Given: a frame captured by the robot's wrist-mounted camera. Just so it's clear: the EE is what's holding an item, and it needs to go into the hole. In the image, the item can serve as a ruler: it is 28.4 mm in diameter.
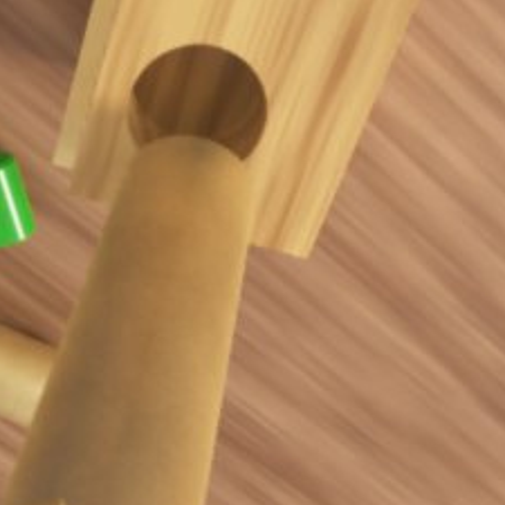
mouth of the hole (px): (196, 113)
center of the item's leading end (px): (187, 196)
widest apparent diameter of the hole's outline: 141 px
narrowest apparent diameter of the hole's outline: 133 px
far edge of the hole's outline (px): (197, 178)
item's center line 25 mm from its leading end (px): (169, 263)
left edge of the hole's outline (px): (127, 115)
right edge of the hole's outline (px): (267, 111)
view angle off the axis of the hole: 20°
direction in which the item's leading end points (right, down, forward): [0.20, -0.62, 0.76]
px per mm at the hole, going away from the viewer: 4.7
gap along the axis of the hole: 3.8 mm
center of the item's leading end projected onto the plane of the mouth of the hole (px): (187, 188)
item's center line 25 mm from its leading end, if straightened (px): (187, 252)

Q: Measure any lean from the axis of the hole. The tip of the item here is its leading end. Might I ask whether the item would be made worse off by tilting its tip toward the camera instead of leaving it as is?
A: Yes

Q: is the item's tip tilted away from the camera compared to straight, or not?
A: no

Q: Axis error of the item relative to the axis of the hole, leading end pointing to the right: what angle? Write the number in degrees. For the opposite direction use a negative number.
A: 8

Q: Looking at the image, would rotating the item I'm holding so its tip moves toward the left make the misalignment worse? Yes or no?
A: No

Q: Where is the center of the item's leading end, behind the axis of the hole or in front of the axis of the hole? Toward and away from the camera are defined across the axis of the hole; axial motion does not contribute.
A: behind

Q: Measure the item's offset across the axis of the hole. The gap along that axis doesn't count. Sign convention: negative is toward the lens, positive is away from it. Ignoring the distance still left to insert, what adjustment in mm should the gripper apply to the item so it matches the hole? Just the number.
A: -16.7
